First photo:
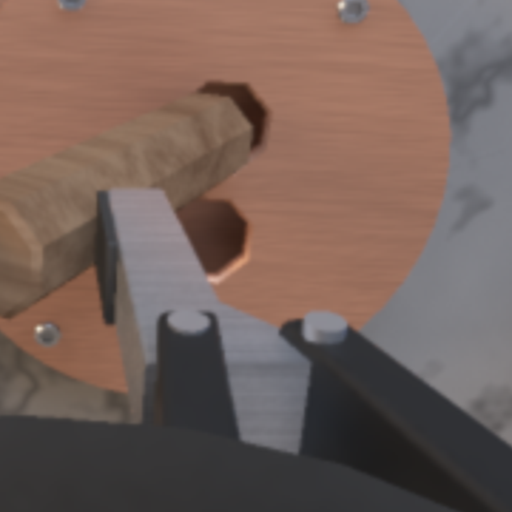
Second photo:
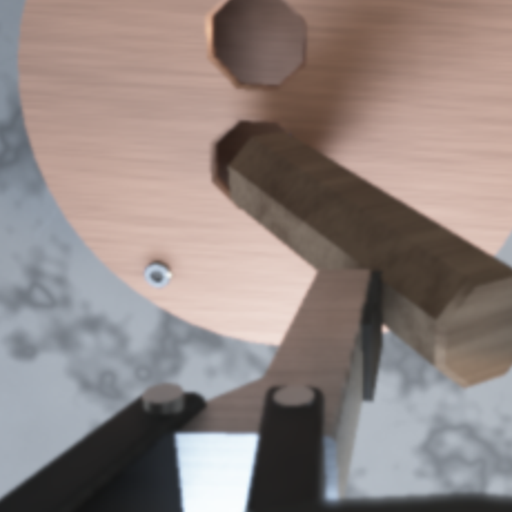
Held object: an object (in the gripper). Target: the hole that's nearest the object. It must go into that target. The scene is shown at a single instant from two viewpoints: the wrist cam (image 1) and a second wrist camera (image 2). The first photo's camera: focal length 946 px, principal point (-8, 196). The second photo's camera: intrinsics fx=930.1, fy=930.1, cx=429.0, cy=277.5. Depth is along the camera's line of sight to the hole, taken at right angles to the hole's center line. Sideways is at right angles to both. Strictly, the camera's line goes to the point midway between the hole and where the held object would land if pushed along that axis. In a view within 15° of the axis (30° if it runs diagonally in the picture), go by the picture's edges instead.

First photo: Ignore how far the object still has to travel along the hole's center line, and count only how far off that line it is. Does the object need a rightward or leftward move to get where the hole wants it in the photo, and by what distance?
Rightward, 2.9 mm

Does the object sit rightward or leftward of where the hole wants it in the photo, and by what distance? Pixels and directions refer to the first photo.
Leftward, 2.9 mm

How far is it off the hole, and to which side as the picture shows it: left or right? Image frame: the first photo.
2.9 mm to the left

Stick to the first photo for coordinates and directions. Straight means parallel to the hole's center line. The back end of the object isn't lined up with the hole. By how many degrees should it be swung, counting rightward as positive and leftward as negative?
+26°

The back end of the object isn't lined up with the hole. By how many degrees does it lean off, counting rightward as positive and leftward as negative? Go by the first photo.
-26°

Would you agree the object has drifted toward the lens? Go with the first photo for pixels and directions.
Yes

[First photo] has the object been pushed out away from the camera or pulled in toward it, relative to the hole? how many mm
pulled in toward the camera, 2.3 mm

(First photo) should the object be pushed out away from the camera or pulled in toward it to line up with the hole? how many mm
pushed out away from the camera, 2.3 mm

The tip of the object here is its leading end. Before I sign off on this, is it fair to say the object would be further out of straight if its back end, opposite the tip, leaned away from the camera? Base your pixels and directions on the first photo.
No
